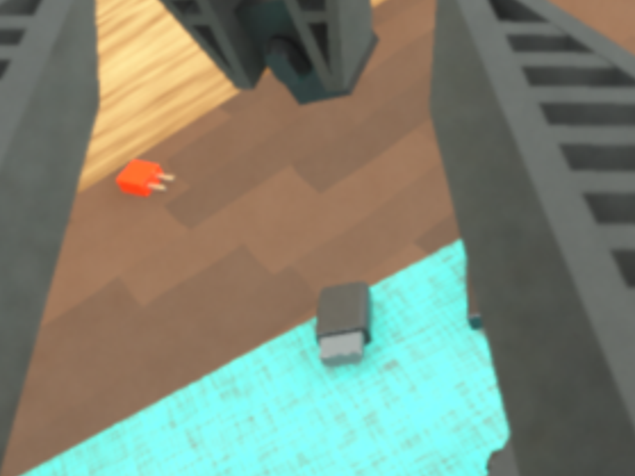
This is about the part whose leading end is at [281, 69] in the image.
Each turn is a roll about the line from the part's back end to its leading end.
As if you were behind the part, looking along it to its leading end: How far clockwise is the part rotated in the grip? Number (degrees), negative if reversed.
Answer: +13

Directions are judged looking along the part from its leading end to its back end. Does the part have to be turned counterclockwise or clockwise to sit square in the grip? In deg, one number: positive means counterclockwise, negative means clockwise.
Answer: -13

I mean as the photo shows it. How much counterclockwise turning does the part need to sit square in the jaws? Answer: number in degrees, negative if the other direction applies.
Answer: -13

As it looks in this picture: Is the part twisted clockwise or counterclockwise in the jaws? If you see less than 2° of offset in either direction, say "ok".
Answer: counterclockwise
